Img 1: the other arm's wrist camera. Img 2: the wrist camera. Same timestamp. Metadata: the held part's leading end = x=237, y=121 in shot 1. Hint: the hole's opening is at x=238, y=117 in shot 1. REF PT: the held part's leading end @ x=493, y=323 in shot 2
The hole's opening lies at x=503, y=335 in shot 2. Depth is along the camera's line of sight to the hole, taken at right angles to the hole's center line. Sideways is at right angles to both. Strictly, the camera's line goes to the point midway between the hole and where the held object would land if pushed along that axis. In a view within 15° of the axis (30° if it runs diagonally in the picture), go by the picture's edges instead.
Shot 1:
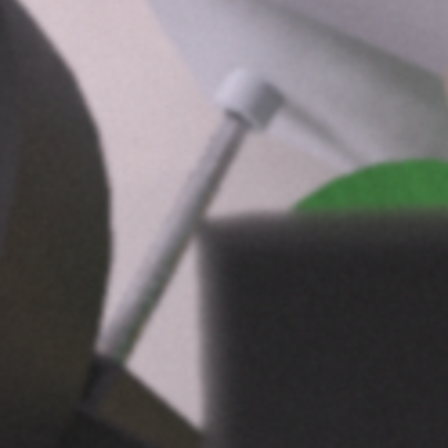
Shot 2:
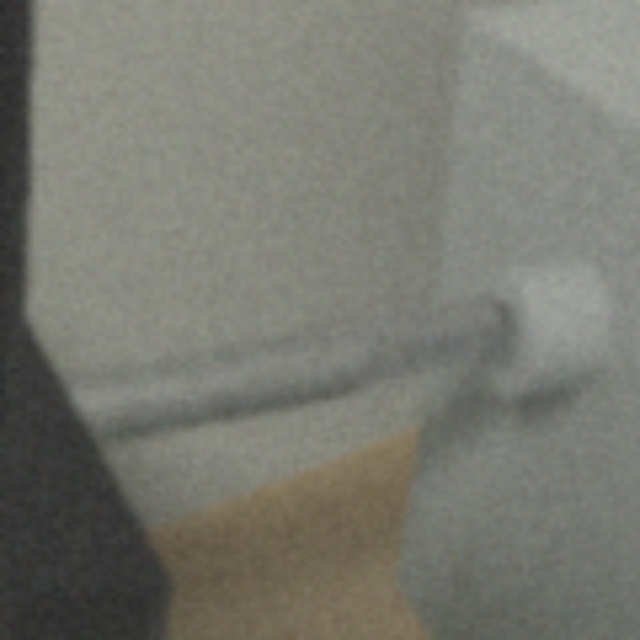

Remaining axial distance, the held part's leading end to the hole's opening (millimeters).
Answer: 0.3 mm

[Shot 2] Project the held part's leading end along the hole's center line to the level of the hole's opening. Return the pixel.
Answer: x=497, y=323

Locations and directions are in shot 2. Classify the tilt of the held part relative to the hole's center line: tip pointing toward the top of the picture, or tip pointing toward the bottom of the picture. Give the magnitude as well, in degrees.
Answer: up, 4°

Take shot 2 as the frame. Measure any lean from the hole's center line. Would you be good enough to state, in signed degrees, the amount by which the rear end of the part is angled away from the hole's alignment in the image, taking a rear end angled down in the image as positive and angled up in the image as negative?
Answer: +4°

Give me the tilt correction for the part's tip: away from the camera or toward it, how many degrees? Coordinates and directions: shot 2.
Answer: Away from the camera, 3°

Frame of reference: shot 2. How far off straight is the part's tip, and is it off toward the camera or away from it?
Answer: 3°, toward the camera

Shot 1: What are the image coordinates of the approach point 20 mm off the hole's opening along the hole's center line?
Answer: x=165, y=233

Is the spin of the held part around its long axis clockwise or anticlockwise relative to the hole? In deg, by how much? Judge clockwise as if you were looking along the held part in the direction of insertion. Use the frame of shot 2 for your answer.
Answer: Can't tell exactly from this view: probably between 4° clockwise and 27° anticlockwise. A closer look or another angle would help.

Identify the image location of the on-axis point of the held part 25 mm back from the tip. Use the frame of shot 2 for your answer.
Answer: x=135, y=401

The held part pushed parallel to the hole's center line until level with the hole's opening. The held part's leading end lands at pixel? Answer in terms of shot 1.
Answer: x=238, y=119

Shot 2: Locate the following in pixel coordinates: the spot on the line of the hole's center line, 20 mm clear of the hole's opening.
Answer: x=221, y=380

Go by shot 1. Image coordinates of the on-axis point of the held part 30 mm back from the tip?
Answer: x=140, y=303
